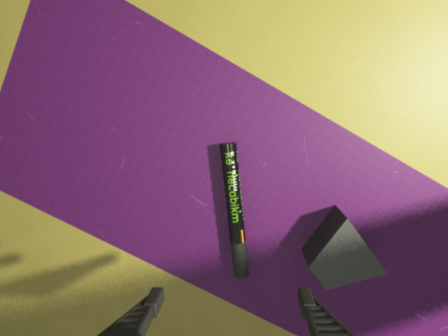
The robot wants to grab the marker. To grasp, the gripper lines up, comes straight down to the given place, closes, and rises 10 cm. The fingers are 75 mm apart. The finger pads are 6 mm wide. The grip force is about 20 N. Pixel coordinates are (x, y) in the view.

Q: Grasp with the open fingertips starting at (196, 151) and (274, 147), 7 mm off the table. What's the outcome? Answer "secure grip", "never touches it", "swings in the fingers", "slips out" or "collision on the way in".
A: secure grip
